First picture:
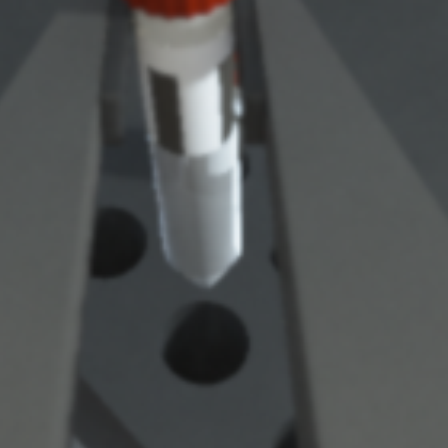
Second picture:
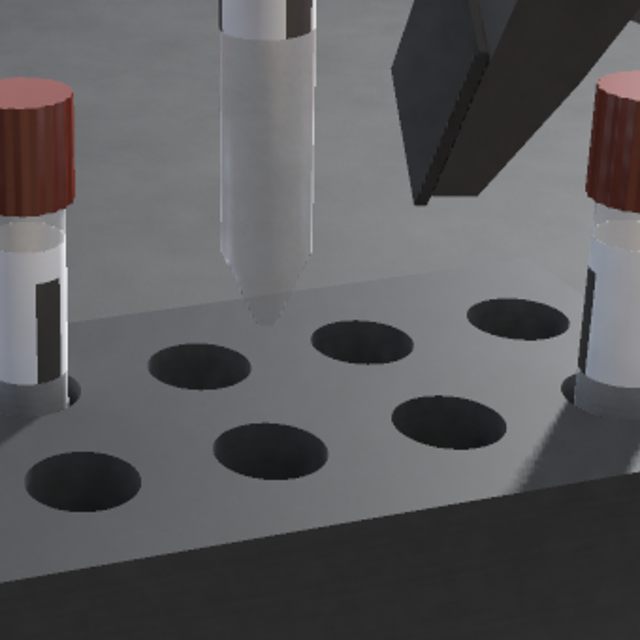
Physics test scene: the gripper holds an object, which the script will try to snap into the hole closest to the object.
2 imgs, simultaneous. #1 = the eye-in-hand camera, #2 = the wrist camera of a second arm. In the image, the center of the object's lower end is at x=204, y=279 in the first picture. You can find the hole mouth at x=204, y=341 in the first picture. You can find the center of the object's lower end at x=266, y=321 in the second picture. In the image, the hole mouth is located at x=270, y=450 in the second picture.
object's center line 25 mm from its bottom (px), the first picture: x=196, y=183
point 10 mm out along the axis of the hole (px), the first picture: x=205, y=312
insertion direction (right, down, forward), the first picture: [0.02, 0.69, 0.73]
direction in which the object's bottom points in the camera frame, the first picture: [0.07, 0.69, 0.72]
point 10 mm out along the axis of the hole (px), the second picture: x=272, y=381
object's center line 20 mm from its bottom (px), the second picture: x=266, y=173
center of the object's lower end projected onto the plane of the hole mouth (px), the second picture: x=262, y=449
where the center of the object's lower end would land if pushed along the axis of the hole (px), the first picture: x=203, y=335
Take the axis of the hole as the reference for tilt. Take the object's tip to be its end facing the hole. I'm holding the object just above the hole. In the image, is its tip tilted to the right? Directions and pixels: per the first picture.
Yes
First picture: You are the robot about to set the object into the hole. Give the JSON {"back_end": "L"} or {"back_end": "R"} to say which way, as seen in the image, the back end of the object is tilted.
{"back_end": "L"}
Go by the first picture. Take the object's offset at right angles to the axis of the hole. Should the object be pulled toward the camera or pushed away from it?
pulled
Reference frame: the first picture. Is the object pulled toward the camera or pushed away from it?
pushed
